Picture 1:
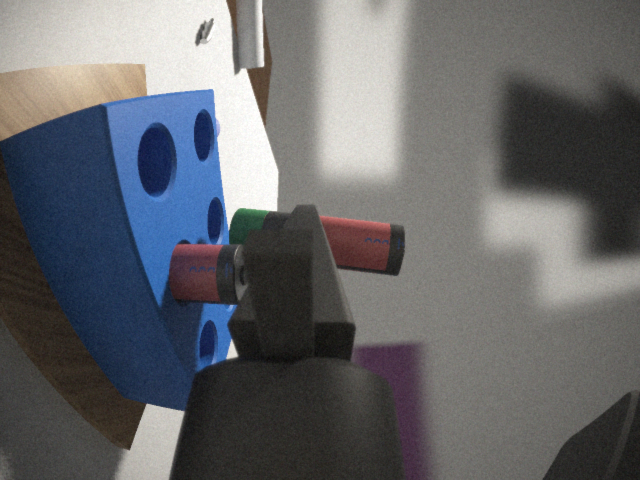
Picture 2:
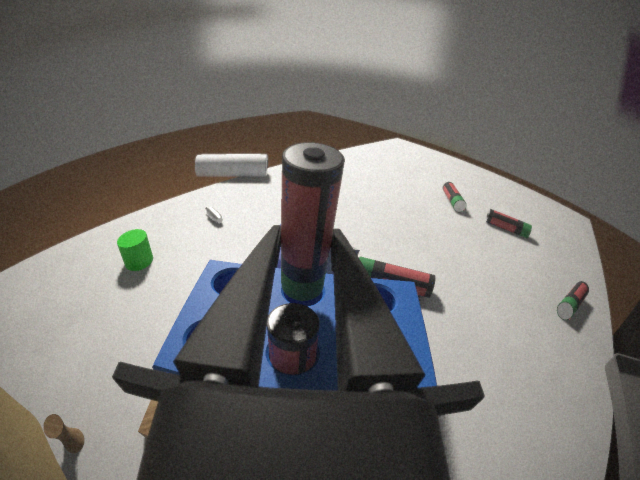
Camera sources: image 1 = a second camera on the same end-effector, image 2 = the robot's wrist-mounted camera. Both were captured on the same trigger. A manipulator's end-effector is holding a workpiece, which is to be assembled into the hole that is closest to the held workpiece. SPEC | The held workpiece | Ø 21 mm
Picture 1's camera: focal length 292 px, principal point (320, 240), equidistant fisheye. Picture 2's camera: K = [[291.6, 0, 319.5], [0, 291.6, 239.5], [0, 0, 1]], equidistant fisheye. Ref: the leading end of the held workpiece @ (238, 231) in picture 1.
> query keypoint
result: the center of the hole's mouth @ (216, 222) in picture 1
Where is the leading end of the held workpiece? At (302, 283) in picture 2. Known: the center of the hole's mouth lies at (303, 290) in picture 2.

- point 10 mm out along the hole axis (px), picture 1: (236, 222)
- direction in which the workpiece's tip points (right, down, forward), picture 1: [-0.99, -0.12, 0.12]
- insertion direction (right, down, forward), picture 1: [-1.00, 0.00, -0.01]
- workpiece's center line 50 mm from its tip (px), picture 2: (309, 202)
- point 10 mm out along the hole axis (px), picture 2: (304, 276)
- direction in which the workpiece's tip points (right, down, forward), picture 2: [-0.09, 0.71, 0.70]
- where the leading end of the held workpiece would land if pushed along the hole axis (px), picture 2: (301, 302)
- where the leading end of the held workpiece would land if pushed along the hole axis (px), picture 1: (210, 231)
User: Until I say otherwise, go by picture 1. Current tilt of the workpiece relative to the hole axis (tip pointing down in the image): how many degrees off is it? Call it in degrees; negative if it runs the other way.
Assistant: -6
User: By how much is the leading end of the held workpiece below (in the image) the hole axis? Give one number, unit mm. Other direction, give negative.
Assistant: 4
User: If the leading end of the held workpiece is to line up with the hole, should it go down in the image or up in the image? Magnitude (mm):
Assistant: up, 4 mm
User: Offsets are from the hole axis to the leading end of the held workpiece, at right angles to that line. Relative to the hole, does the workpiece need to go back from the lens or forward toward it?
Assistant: Back from the lens, 8 mm.
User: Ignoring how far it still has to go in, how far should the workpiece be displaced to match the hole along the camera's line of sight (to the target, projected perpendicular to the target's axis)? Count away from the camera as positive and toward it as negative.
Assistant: +8 mm
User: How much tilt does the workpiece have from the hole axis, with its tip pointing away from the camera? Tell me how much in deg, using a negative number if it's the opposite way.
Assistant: 8
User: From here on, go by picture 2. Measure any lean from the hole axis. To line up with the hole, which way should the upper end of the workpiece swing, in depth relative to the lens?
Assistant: Away from the lens
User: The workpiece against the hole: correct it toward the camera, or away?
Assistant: away
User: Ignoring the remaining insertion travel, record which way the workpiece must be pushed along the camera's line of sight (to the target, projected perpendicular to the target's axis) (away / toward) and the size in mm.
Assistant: Away, 9 mm
